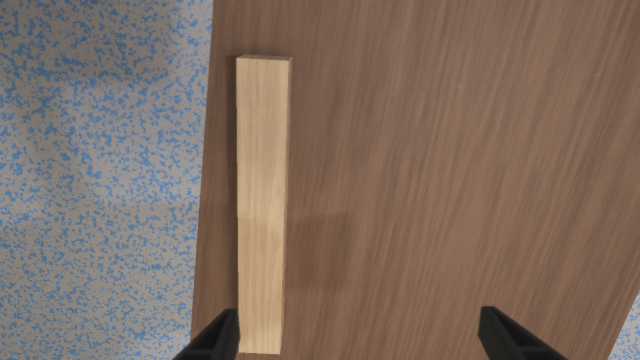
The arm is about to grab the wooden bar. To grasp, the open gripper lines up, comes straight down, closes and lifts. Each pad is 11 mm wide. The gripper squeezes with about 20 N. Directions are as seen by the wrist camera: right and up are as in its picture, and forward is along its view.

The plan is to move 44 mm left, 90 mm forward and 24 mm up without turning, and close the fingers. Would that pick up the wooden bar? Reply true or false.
true

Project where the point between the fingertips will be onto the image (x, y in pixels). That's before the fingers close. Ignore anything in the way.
(256, 218)

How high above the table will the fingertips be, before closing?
19 mm

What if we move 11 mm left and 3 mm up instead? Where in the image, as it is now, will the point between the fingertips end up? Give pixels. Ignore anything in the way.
(323, 310)

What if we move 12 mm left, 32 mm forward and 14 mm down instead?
(318, 331)

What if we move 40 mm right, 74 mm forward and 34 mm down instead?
(430, 344)
